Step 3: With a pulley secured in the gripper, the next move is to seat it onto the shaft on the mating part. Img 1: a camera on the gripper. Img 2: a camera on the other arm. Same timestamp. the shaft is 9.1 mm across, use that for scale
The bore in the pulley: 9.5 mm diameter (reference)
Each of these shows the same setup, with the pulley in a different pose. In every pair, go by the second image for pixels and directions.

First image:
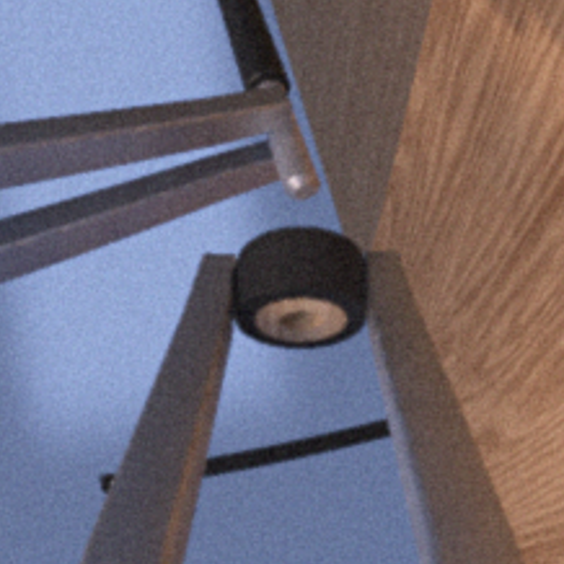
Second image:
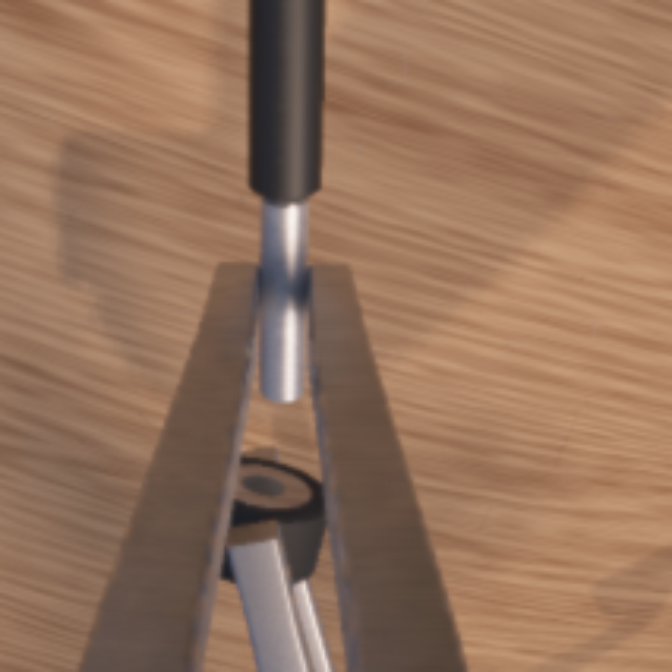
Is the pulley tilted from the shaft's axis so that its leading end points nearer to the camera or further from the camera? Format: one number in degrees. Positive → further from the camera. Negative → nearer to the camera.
13
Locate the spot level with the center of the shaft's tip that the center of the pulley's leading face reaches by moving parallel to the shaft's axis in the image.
[264, 412]

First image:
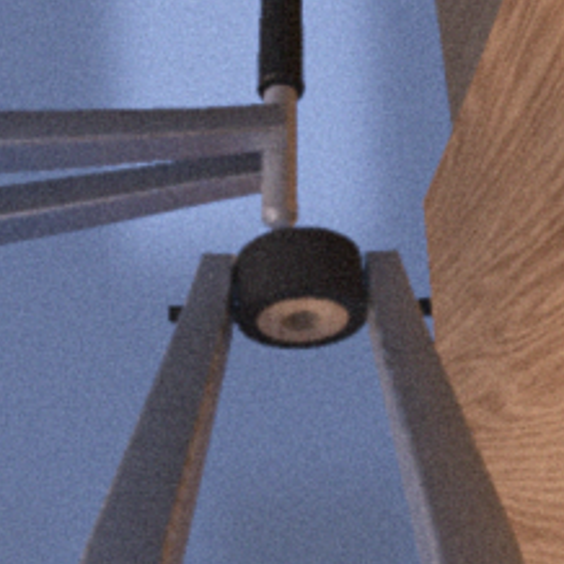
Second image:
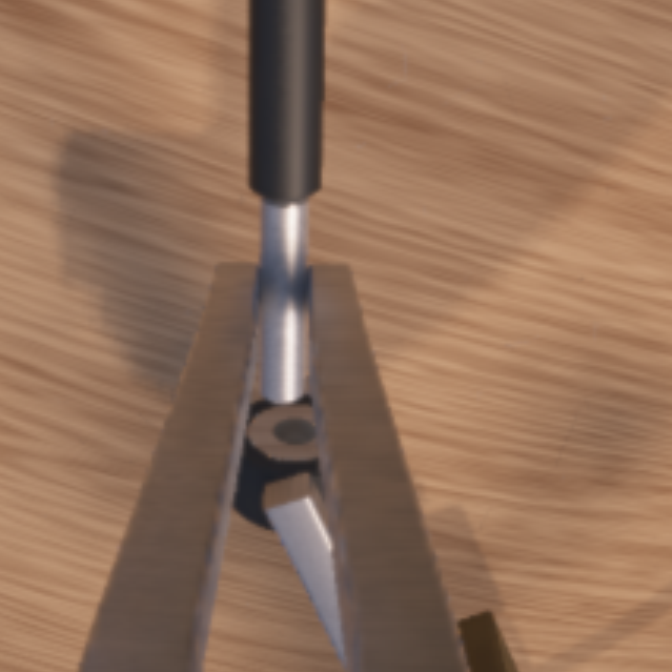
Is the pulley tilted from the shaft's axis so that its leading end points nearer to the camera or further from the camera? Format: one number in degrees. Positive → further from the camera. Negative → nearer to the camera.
-3
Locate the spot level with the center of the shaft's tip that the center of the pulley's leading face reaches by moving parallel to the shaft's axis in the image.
[296, 385]
